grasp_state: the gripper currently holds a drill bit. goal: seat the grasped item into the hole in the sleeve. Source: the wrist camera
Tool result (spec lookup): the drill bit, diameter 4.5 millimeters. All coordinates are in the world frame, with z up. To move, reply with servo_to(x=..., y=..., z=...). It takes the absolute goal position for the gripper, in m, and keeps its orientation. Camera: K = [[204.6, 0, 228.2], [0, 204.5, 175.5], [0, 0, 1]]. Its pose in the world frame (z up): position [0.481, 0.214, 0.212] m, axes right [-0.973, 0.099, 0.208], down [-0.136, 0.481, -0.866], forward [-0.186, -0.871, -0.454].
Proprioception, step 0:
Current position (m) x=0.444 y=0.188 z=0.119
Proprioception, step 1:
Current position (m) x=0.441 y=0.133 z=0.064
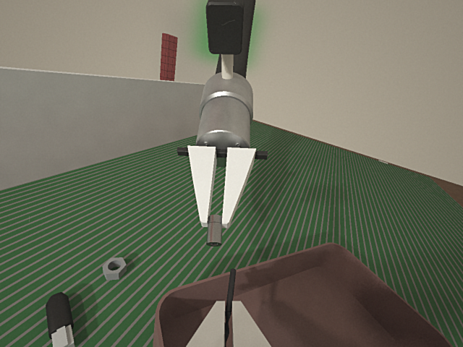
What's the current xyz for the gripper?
x=0.441 y=0.133 z=0.064
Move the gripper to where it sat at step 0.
servo_to(x=0.444, y=0.188, z=0.119)
